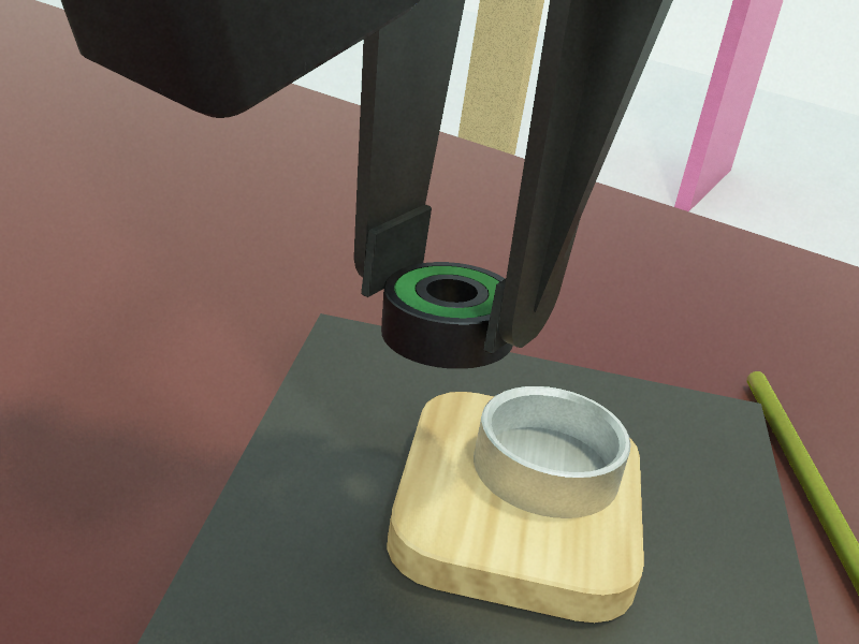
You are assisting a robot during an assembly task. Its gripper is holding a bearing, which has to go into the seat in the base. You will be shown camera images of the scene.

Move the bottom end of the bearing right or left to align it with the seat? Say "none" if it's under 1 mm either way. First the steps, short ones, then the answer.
Leading end at (447, 334), seat at (556, 427)
Gap along the axis ≈ 18.5 mm
Pushed straight in, it lands at (435, 403)
Its miss has a component of 123.1 px left
Scale that way ≈ 4.41 px/mm
Offset = 123.1 / 4.41 = 27.9 mm
Answer: Right

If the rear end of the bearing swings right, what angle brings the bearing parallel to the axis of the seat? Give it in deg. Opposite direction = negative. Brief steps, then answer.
Leading end at (447, 334)
10 mm back along its center line: (451, 293)
If it were straight, that would be at (454, 294)
The difference has a component of 2.9 px left
At about 4.65 px/mm, that's 2.9 / 4.65 = 0.6 mm
Its rear end leans asin(0.6 / 10) = 3° that way, so its leading end points right
Answer: +3
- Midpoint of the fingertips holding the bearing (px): (450, 307)
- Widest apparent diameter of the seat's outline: 131 px
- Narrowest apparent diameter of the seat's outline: 72 px
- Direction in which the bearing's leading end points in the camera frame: [-0.08, 0.88, 0.47]
